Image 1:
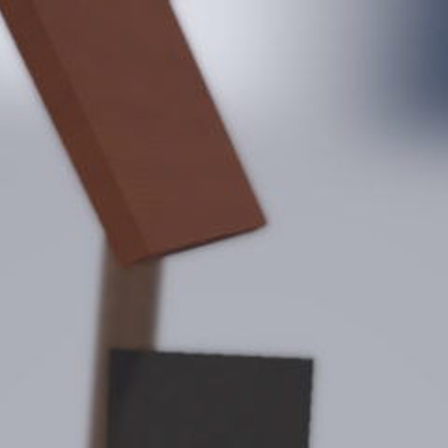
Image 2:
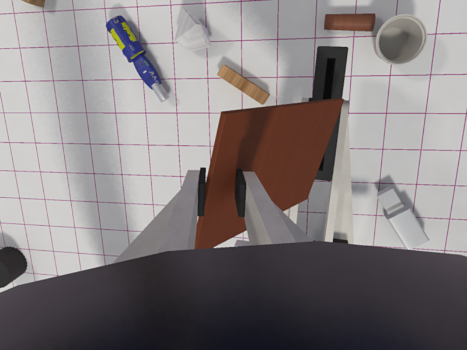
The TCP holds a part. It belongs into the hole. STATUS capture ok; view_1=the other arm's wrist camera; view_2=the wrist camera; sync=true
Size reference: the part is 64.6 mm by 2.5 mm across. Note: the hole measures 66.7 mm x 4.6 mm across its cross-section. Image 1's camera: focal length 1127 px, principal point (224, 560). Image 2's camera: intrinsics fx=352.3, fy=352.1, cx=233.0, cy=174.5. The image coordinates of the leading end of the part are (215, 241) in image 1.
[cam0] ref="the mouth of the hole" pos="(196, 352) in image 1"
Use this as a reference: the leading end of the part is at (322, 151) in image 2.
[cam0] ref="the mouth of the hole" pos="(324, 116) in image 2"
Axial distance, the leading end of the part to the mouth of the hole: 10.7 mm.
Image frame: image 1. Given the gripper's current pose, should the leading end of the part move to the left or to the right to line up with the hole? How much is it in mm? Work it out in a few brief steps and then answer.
Leading end at (215, 241), hole at (196, 352)
Gap along the axis ≈ 10.7 mm
Pushed straight in, it lands at (210, 352)
Its miss has a component of 14.0 px to the right
Scale that way ≈ 9.25 px/mm
Offset = 14.0 / 9.25 = 1.5 mm
=> left, 1.5 mm
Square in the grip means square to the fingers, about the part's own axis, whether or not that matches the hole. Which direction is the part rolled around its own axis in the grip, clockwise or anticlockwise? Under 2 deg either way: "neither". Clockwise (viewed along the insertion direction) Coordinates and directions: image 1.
clockwise
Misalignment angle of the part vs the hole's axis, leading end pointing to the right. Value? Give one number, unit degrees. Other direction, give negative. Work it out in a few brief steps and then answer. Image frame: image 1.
Leading end at (215, 241)
20 mm back along its center line: (125, 41)
If it were straight, that would be at (225, 23)
The difference has a component of 99.2 px to the left
At about 10.6 px/mm, that's 99.2 / 10.6 = 9.4 mm
Its rear end leans asin(9.4 / 20) = 28° that way, so its leading end points to the right
=> +28
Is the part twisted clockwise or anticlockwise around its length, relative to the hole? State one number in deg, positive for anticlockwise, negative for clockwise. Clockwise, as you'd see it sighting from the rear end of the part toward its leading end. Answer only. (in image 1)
-15
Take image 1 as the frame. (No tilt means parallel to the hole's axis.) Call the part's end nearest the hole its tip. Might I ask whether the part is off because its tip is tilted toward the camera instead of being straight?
No
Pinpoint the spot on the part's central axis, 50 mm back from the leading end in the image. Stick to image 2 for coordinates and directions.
(274, 168)
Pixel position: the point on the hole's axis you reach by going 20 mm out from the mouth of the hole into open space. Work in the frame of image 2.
(325, 120)
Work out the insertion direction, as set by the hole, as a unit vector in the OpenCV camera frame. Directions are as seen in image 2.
[0.22, -0.26, 0.94]
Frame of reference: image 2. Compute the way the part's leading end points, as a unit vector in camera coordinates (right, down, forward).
[0.65, -0.21, 0.73]
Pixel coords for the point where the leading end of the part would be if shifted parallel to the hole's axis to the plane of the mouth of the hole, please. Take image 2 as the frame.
(322, 148)
